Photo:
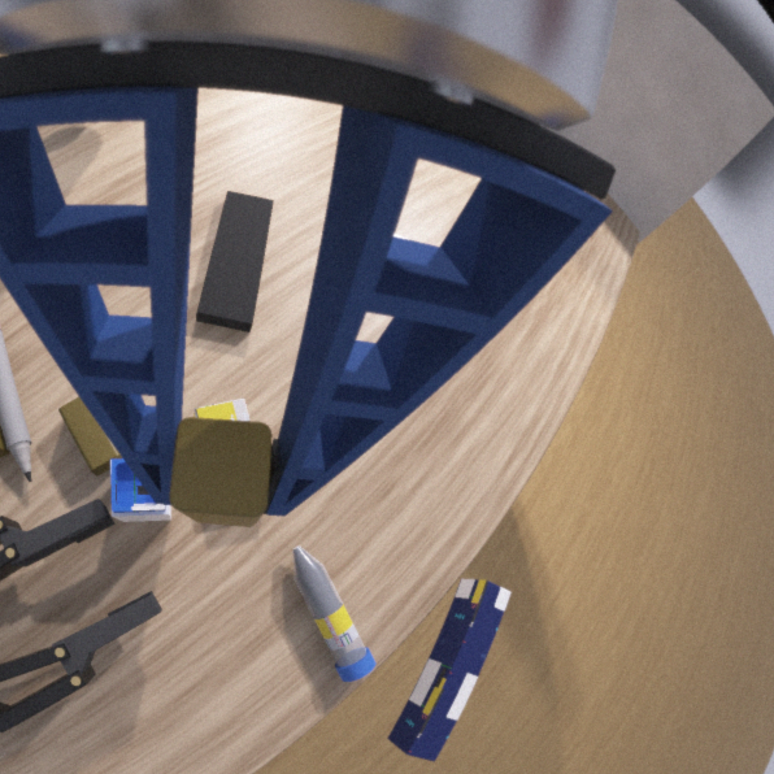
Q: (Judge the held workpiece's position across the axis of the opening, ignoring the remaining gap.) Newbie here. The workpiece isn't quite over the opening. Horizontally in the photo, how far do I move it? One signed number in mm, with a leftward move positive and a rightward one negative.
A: +32.2 mm
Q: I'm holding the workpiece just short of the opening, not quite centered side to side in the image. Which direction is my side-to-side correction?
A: Leftward.
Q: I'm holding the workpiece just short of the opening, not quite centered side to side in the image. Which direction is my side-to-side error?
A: Rightward.
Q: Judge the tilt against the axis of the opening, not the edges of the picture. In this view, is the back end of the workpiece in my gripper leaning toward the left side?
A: Yes
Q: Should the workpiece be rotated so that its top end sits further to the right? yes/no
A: yes
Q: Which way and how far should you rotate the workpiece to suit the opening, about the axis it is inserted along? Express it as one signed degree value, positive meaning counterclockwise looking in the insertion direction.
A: +9°
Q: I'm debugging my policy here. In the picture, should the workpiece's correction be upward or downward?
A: Upward
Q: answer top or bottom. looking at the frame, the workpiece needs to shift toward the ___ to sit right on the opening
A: top
